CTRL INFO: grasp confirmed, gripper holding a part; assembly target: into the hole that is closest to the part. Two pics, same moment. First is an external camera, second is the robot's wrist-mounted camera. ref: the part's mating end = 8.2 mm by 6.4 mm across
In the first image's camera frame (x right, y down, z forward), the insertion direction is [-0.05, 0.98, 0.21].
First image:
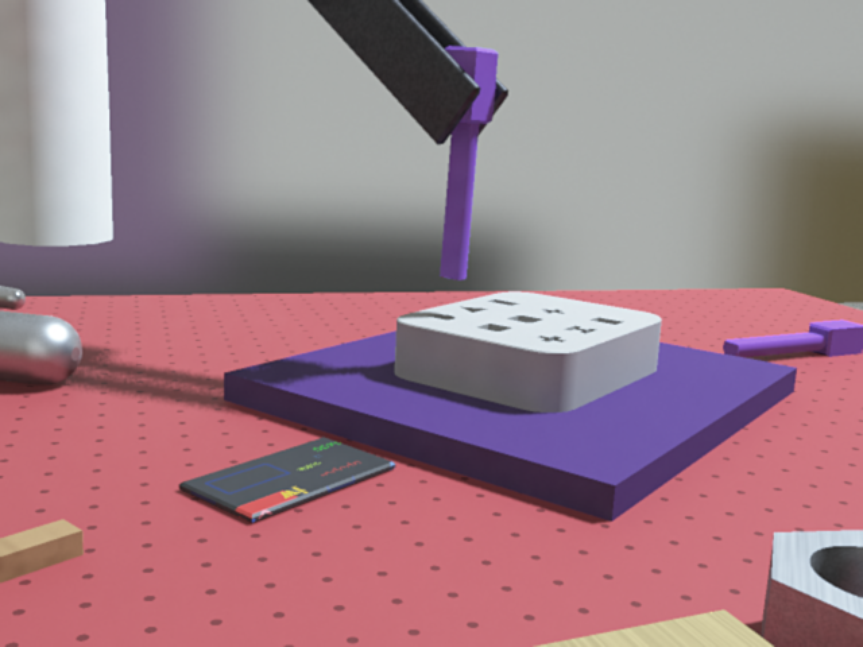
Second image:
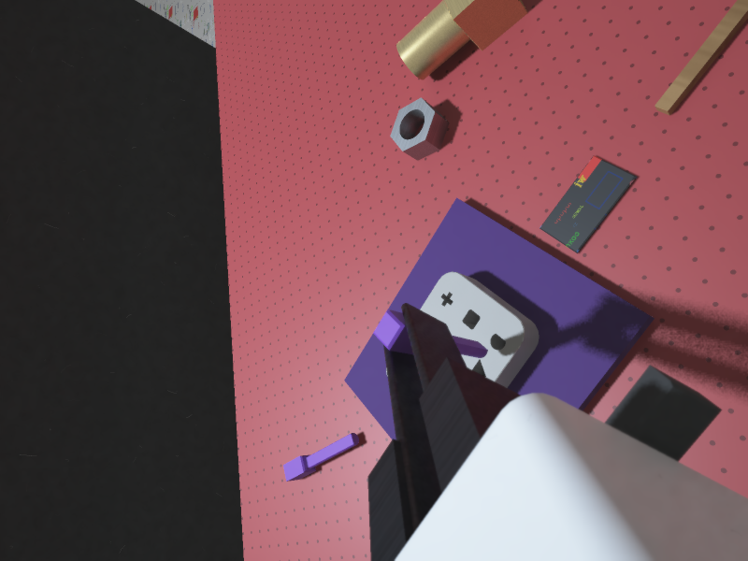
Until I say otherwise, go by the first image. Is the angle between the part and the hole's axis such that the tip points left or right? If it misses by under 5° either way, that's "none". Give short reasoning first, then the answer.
Tip at (452, 277)
50 mm back along its center line: (466, 113)
If it were straight, that would be at (461, 113)
The difference has a component of 4.6 px right
At about 3.35 px/mm, that's 4.6 / 3.35 = 1.4 mm
Its tail end leans asin(1.4 / 50) = 2° that way, so its tip points left
Answer: none
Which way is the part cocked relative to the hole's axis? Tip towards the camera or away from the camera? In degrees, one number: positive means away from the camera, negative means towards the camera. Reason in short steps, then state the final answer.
If it were straight, the part would be seen about 80° from end-on
It's seen about 79° from end-on
Its tail end leans 80 - 79 = 1° towards the camera, so its tip points away from the camera
Answer: 1
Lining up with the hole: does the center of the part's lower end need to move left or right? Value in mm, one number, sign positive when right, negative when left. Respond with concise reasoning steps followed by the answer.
Tip at (452, 277), hole at (441, 317)
Gap along the axis ≈ 11.6 mm
Pushed straight in, it lands at (450, 314)
Its miss has a component of 9.2 px right
Scale that way ≈ 3.22 px/mm
Offset = 9.2 / 3.22 = 2.9 mm
Answer: -2.9
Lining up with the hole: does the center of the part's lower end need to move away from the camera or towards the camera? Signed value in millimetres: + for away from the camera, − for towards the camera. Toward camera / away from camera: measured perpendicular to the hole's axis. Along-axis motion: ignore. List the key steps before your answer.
The first image: tip at (452, 277), hole at (441, 317)
The second image: tip at (480, 349), hole at (498, 341)
Let g be the gap along the axis, d the offset away from the first image's camera, and s the offset to the right in the first image
s ≈ 2.9 mm
In the first image it looks 12.4 mm out along the axis: 0.98 g + 0.21 d = 12.4
In the second image it looks 5.5 mm across the axis (down is positive): 0.99 d + 0.15 s = 5.5
Solving: g = 11.6 mm, d = 5.1 mm
Answer: -5.1
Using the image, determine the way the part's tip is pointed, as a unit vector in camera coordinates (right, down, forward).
[-0.07, 0.97, 0.24]
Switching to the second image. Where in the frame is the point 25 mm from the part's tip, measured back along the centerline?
(451, 343)
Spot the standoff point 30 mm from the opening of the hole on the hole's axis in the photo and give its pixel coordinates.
(466, 335)
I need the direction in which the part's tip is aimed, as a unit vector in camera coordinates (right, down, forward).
[0.68, 0.21, 0.70]
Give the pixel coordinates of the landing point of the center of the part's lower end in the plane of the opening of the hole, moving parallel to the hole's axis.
(492, 351)
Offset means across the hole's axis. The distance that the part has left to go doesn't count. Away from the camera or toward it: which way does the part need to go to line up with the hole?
toward
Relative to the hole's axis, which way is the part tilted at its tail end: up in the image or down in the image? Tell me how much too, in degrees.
1° up
